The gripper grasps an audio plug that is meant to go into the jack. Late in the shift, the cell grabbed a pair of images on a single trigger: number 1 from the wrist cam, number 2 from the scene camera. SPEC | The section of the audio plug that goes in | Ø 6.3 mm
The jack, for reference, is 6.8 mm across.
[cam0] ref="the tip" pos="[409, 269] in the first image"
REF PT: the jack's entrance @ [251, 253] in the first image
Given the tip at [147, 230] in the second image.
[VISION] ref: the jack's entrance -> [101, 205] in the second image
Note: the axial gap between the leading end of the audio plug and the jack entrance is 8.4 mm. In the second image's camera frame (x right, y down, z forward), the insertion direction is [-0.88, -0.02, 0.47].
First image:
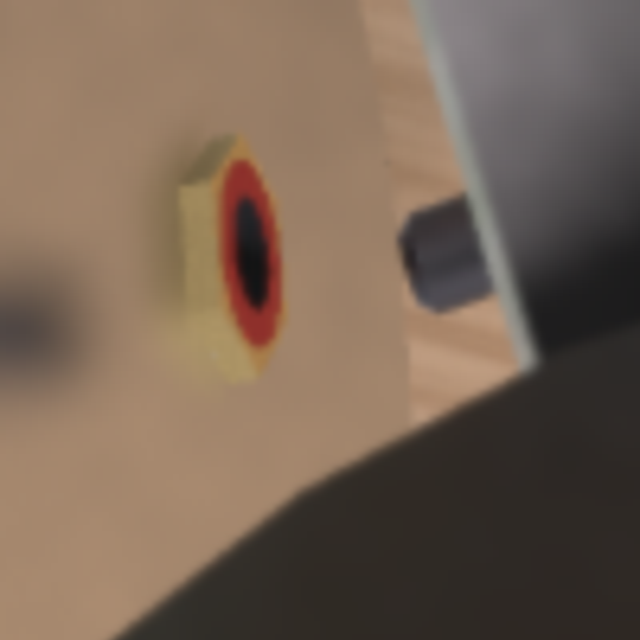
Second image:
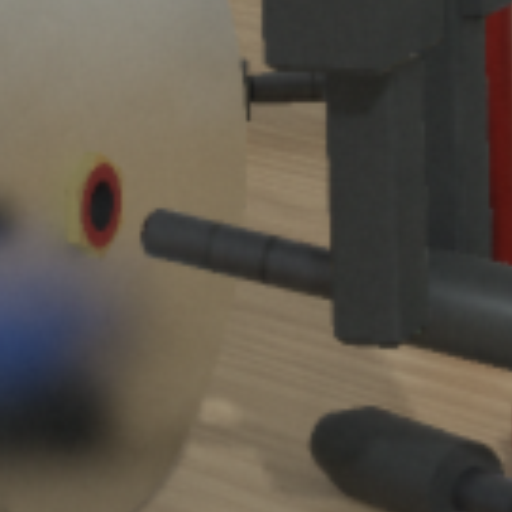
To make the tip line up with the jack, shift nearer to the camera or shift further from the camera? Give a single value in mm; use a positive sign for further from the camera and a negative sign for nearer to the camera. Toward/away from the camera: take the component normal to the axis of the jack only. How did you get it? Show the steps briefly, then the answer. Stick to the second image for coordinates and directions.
The second image: tip at [147, 230], jack at [101, 205]
The first image: tip at [409, 269], jack at [251, 253]
Let g be the gap along the axis, d the offset away from the second image's camera, and s the offset downward in the second image
s ≈ 2.7 mm
In the second image it looks 6.1 mm out along the axis: 0.89 g + 0.46 d = 6.1
In the first image it looks 2.6 mm across the axis (down is positive): -0.99 d - 0.13 s = 2.6
Solving: g = 8.4 mm, d = -3.0 mm
So: 3.0
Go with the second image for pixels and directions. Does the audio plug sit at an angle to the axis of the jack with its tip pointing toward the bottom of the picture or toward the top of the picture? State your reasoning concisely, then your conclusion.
Tip at [147, 230]
30 mm back along its center line: [368, 283]
If it were straight, that would be at [362, 248]
The difference has a component of 35.3 px toward the bottom of the picture
At about 8.1 px/mm, that's 35.3 / 8.1 = 4.4 mm
Its tail end leans asin(4.4 / 30) = 8° that way, so its tip points toward the top of the picture
So: up
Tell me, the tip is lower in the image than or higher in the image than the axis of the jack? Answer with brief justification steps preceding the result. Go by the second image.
Tip at [147, 230], jack at [101, 205]
Gap along the axis ≈ 8.4 mm
Pushed straight in, it lands at [89, 225]
Its miss has a component of 20.9 px toward the bottom of the picture
Scale that way ≈ 7.8 px/mm
Offset = 20.9 / 7.8 = 2.7 mm
So: lower
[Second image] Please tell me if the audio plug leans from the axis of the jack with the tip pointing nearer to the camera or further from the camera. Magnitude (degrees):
8° nearer
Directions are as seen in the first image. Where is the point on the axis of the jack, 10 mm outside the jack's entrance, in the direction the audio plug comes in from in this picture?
[416, 222]
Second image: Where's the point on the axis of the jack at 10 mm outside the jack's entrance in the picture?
[170, 211]
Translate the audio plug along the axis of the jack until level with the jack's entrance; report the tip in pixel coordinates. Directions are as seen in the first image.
[272, 294]
